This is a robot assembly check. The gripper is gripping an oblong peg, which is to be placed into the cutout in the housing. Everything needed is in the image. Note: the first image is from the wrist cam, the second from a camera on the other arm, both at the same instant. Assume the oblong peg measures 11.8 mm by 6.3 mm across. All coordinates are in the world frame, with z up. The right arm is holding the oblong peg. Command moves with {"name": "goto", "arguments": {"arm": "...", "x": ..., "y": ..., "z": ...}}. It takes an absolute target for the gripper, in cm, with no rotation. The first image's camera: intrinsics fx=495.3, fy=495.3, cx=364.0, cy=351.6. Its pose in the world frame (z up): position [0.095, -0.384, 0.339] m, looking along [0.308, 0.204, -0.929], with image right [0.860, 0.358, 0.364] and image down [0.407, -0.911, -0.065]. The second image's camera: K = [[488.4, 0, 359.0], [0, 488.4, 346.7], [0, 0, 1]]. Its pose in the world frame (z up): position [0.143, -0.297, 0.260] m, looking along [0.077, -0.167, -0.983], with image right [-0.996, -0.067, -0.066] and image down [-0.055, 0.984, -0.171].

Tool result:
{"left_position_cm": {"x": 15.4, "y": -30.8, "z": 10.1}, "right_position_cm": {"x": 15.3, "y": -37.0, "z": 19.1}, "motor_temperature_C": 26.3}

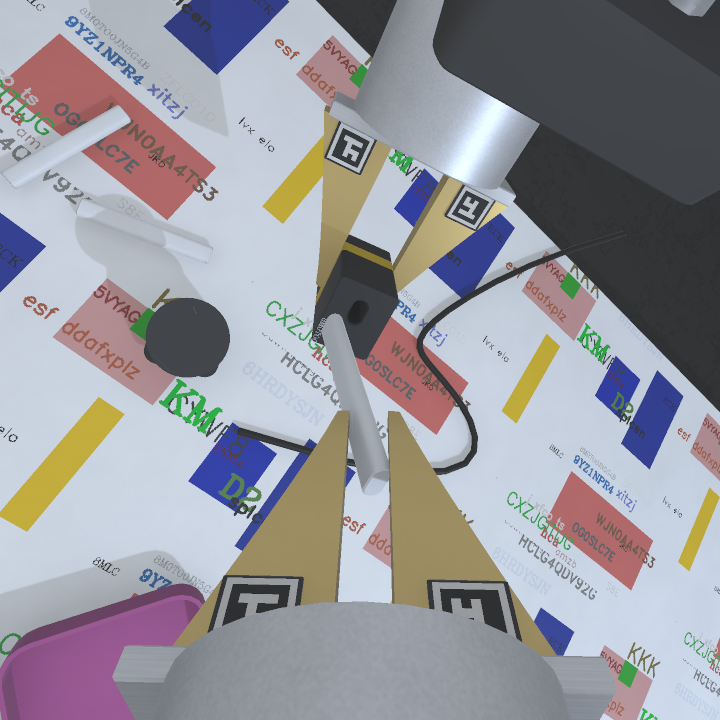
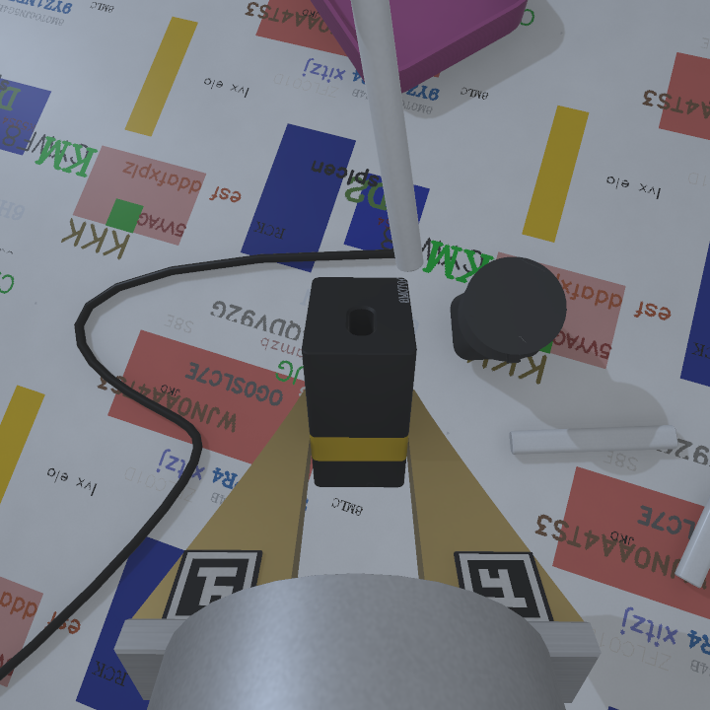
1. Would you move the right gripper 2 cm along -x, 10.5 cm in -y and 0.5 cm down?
{"name": "goto", "arguments": {"arm": "right", "x": 13.3, "y": -47.5, "z": 18.6}}
